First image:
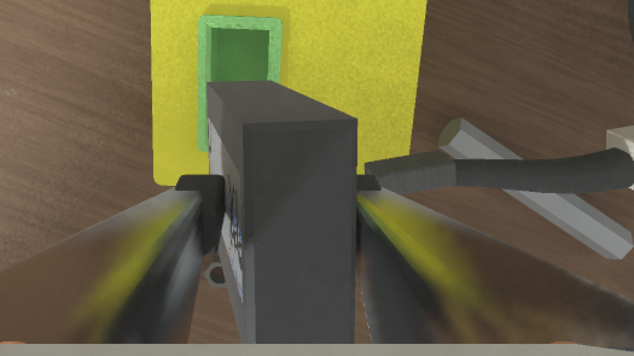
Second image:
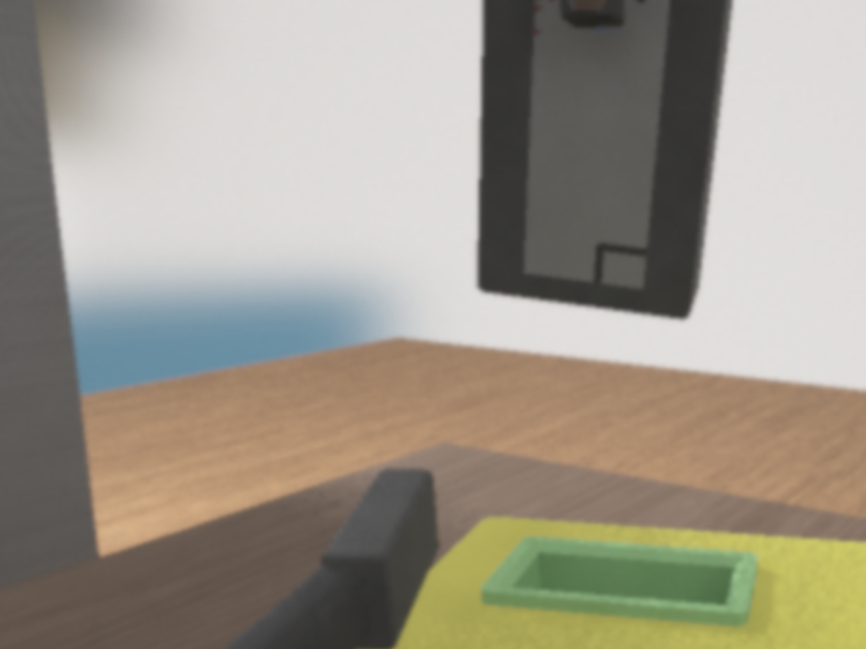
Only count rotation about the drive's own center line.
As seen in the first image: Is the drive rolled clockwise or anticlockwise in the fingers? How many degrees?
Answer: Anticlockwise, 1°
